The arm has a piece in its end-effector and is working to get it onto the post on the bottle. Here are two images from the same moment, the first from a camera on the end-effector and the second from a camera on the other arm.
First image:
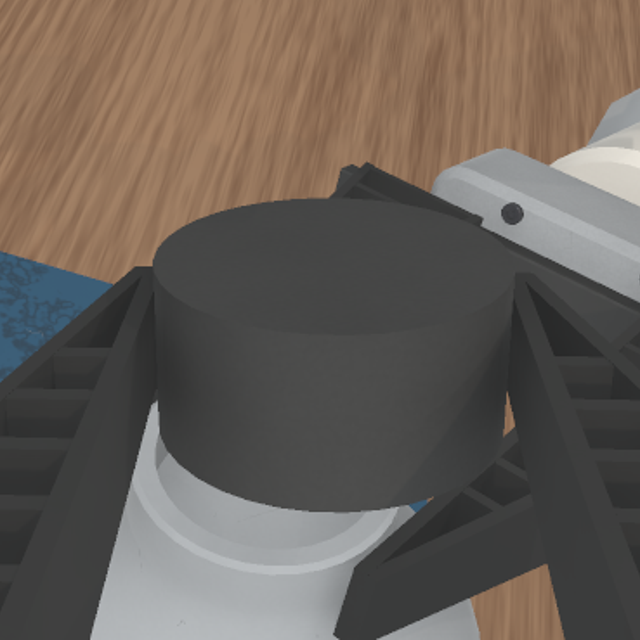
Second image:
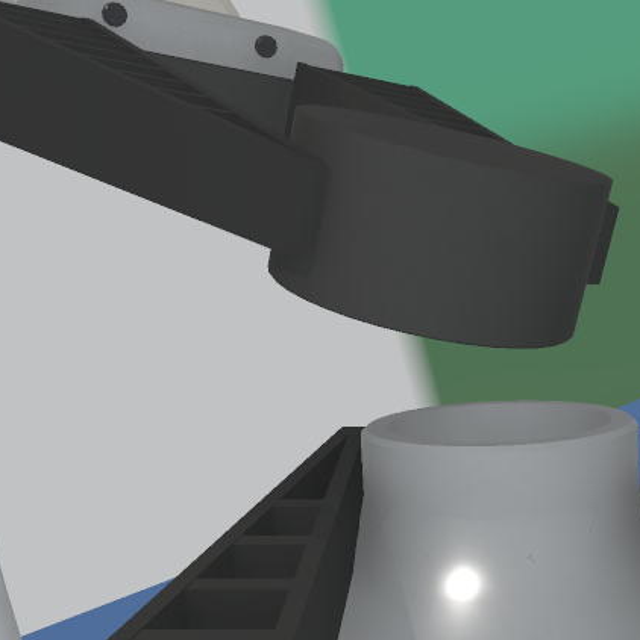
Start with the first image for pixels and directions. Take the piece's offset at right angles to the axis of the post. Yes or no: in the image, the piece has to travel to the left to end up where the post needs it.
Yes
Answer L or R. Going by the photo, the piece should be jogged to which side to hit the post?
L
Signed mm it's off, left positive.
-8 mm
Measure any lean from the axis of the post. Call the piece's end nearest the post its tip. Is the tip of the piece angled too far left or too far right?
Too far right
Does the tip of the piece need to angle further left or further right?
Further left
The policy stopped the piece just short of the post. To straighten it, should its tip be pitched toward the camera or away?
Its tip should be pitched away from the camera.
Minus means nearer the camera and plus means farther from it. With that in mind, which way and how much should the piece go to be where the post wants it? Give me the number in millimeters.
+8 mm
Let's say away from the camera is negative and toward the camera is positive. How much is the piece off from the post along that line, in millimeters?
+8 mm
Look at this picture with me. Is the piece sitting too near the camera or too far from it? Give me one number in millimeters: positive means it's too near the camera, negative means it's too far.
+8 mm
